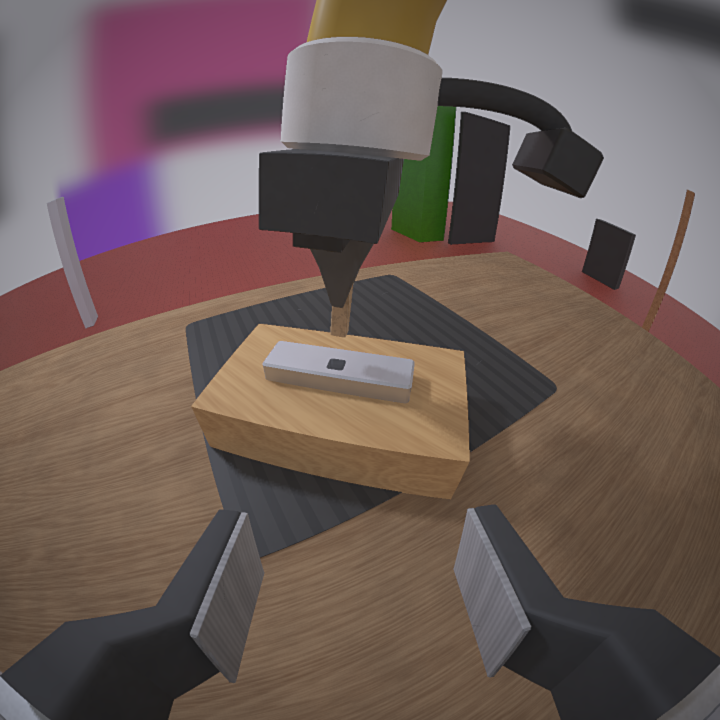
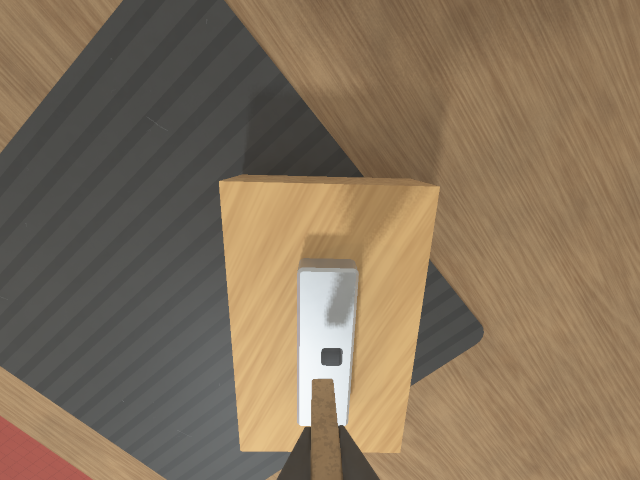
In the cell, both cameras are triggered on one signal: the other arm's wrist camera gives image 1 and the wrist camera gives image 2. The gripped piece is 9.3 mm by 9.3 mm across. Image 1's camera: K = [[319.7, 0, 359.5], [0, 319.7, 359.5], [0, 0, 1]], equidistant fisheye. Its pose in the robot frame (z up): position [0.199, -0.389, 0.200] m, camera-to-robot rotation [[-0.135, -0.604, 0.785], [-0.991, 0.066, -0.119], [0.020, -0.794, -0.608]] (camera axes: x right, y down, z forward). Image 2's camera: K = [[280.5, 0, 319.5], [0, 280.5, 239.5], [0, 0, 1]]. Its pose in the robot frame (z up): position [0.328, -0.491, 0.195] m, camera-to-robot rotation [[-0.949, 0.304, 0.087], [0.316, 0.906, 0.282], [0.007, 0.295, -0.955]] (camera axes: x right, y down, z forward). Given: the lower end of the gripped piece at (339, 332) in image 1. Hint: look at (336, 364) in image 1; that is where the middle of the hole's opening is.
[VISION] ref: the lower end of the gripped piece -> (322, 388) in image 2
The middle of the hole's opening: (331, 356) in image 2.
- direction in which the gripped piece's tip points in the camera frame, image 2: [-0.02, -0.21, 0.98]
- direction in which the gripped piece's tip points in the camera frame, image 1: [-0.11, 0.77, 0.63]
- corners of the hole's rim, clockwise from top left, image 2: (321, 347), (343, 348), (342, 365), (320, 365)
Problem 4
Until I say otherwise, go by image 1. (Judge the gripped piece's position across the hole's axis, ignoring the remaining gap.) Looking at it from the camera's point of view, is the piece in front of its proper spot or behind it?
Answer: behind
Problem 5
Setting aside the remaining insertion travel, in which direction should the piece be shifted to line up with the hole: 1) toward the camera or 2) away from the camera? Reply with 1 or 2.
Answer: 1
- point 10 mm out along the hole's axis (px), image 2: (332, 372)
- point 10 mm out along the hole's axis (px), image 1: (335, 351)
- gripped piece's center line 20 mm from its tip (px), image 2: (324, 429)
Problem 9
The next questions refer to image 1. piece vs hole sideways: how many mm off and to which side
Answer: 2.3 mm, right
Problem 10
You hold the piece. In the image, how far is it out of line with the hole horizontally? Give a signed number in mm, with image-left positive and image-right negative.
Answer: -2.3 mm
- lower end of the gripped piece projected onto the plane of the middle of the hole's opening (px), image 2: (321, 355)
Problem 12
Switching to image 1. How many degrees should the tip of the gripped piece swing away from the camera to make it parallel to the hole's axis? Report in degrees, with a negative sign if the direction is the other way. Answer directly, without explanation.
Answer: -2.2
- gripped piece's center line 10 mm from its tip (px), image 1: (340, 317)
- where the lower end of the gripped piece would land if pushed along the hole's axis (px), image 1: (339, 359)
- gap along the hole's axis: 20.3 mm
